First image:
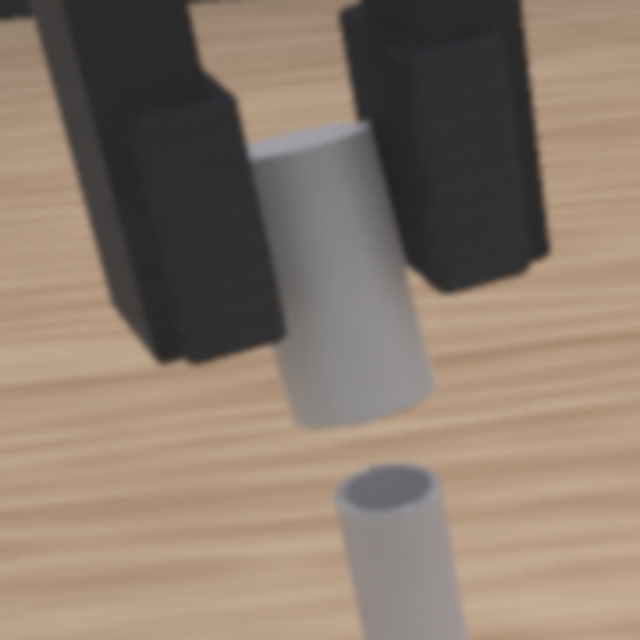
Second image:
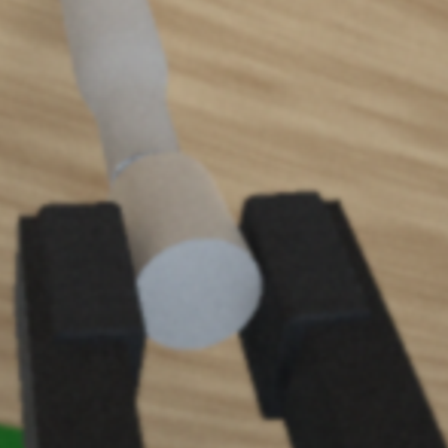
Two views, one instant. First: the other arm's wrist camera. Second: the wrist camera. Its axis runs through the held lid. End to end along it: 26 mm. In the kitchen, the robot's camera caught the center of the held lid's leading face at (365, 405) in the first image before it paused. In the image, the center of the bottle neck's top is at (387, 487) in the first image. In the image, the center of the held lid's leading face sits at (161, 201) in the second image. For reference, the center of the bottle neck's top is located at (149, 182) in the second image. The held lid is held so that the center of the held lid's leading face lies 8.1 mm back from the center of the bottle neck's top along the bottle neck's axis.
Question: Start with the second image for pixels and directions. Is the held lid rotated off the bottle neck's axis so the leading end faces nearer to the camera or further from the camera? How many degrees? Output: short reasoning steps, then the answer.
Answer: If it were straight, the held lid would be seen about 41° from end-on
It's seen about 28° from end-on
Its back end leans 41 - 28 = 13° nearer to the camera, so its leading end points further from the camera
Answer: 13° further

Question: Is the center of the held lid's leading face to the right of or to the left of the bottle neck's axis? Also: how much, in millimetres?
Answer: 1.0 mm right

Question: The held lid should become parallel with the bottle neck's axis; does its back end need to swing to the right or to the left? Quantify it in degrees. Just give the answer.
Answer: 3° left
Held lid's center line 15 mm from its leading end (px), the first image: (324, 257)
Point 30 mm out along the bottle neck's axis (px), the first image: (334, 204)
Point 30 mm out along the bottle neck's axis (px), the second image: (184, 329)
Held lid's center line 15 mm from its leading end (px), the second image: (180, 252)
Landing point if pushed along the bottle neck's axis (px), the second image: (152, 166)
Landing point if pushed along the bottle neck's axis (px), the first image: (379, 475)
